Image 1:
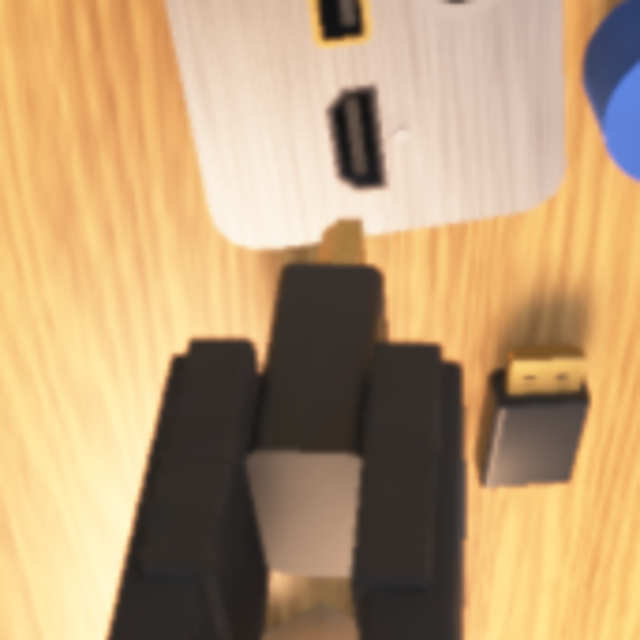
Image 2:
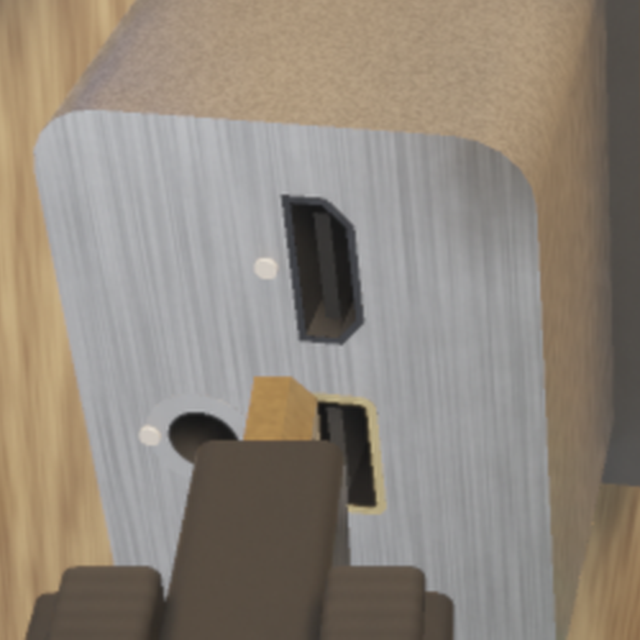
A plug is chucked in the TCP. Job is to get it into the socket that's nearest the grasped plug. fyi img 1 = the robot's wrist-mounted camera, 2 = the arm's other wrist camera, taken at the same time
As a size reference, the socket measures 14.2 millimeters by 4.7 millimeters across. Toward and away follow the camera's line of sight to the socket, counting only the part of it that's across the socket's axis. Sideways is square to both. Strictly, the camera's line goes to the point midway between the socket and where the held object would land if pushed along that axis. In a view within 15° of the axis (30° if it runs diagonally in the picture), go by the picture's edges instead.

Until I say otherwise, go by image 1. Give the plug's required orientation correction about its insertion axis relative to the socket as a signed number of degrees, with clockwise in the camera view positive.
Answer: -2°
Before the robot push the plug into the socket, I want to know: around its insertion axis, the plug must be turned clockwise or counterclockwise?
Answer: Counterclockwise
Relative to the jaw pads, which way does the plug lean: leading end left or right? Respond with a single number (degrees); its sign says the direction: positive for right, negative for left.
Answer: 0
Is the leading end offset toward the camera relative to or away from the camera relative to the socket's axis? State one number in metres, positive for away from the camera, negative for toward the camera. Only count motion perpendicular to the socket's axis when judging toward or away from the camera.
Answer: 0.000
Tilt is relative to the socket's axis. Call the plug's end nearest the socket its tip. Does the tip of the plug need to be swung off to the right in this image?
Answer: No.
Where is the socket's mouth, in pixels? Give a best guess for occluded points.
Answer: [356, 140]
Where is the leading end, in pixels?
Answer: [346, 265]
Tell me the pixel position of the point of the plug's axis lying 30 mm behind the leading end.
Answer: [318, 489]
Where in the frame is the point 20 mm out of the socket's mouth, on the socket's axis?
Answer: [375, 254]
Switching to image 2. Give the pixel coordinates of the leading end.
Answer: [290, 444]
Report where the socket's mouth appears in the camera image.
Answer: [324, 272]
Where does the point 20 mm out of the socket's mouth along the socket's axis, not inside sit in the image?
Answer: [254, 433]
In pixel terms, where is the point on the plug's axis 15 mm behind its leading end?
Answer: [268, 596]
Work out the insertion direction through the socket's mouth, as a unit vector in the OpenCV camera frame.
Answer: [0.18, -0.51, 0.84]
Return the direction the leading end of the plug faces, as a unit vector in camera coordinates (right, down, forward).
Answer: [0.00, -0.51, 0.86]
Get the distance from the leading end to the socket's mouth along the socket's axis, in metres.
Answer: 0.021 m
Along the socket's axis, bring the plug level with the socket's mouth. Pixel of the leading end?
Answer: [361, 274]
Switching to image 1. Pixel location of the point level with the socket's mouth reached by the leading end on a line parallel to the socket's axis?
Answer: [329, 145]
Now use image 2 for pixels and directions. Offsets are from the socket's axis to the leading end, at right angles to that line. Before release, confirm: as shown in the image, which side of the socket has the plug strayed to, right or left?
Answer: Right
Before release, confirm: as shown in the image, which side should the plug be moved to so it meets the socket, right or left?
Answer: Left
